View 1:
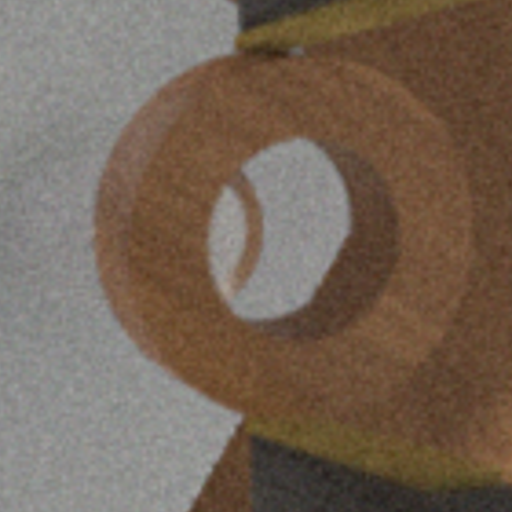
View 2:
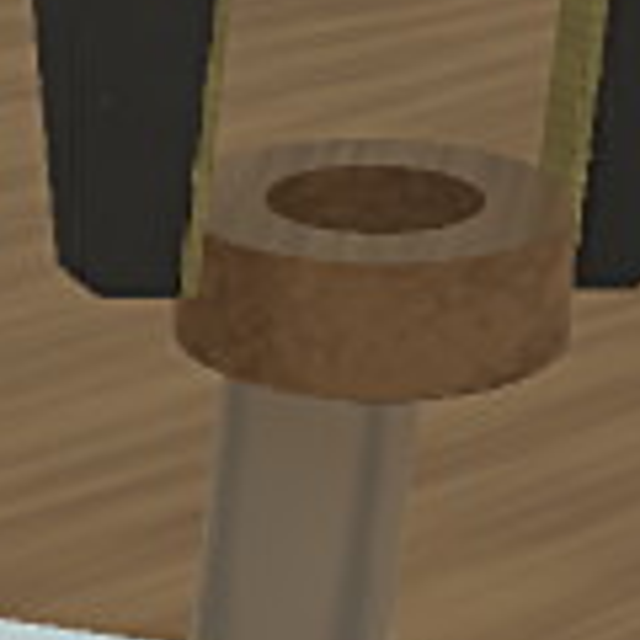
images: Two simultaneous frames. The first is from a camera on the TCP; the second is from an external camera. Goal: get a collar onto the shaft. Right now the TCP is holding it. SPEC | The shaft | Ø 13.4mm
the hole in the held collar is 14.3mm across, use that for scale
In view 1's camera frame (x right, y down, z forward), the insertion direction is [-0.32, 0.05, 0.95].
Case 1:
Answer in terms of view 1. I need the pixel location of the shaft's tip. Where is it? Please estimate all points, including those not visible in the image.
(185, 229)
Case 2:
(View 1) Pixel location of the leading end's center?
(260, 223)
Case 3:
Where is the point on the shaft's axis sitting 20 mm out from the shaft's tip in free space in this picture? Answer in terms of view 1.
(265, 226)
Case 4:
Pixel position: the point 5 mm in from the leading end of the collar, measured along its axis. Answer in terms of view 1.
(284, 232)
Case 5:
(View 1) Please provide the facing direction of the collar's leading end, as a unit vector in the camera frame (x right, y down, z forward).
[-0.37, -0.08, 0.93]
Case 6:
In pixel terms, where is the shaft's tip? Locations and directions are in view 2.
(326, 341)
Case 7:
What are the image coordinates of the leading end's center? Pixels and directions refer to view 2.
(370, 334)
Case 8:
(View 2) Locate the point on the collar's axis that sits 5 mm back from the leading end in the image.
(372, 262)
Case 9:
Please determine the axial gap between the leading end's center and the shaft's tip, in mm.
2 mm
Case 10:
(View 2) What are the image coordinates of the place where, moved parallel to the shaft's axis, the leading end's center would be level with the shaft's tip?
(367, 362)
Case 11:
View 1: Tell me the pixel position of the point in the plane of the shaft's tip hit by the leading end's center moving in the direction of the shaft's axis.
(253, 224)
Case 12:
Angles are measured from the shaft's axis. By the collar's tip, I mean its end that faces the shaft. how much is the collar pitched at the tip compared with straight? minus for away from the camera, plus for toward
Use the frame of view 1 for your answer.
+3°
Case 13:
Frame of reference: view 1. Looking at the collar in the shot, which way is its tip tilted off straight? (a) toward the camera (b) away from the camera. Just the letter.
a
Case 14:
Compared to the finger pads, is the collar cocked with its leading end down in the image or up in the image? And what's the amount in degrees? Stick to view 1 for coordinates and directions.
Up, 7°
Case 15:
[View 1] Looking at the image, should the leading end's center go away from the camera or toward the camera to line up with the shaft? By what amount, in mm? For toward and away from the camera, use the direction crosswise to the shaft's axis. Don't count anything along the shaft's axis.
Toward, 5 mm
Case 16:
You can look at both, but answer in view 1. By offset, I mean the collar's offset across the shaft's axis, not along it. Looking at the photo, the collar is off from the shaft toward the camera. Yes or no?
No
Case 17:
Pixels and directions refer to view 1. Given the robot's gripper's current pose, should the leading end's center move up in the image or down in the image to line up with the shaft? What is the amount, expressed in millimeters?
0 mm
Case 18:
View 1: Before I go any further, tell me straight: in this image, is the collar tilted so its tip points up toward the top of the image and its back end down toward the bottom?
Yes
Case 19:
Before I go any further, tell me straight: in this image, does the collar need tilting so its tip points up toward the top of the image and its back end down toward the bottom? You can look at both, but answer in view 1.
No
